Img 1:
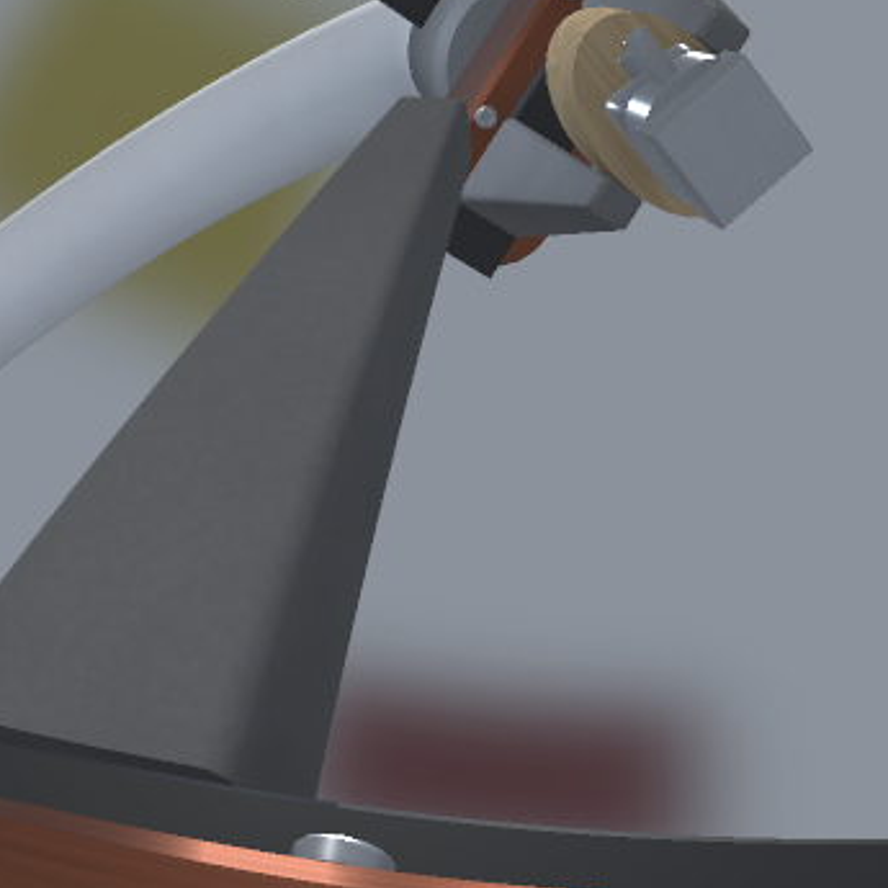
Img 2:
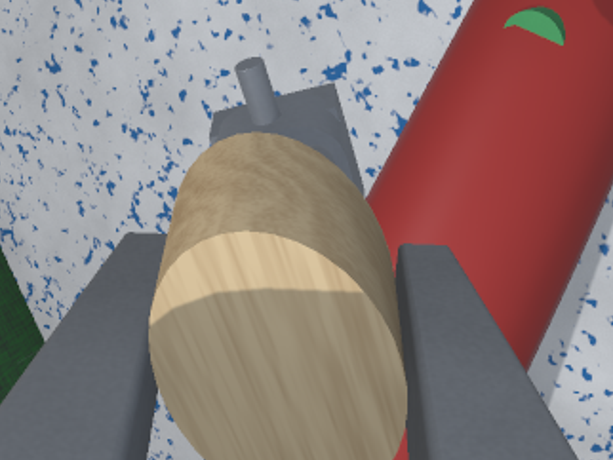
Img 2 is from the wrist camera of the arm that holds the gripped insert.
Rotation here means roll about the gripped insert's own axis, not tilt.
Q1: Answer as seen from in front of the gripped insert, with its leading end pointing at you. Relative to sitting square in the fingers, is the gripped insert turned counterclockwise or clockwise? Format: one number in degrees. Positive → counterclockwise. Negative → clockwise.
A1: -17.8
